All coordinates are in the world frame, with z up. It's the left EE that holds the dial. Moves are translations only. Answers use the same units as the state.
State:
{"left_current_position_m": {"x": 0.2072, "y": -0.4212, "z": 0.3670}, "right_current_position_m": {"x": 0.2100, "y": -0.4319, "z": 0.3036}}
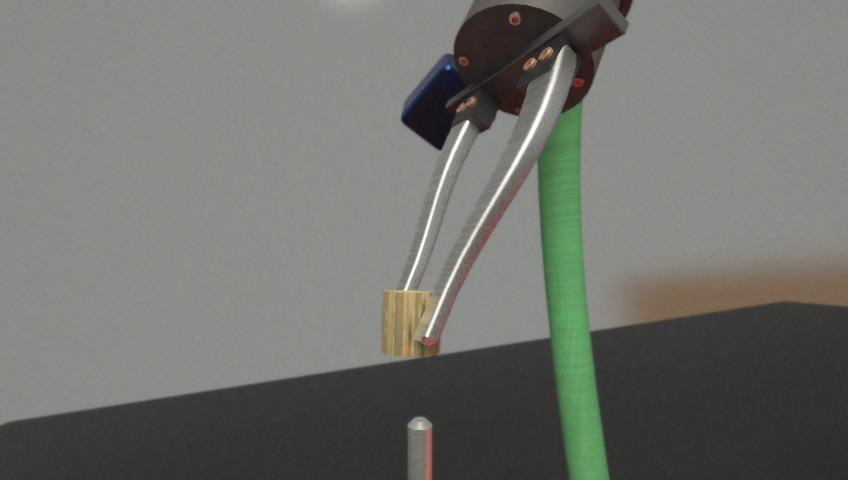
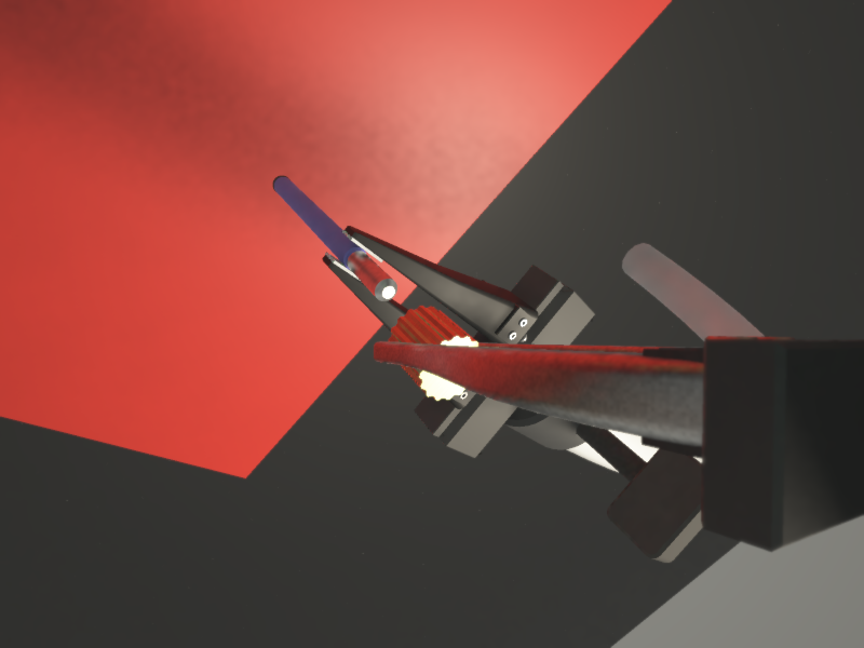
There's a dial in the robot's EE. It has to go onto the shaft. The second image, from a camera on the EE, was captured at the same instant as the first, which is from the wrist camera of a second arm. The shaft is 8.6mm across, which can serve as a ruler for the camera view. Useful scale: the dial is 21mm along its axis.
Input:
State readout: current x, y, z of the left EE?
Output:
{"x": 0.2072, "y": -0.4212, "z": 0.3670}
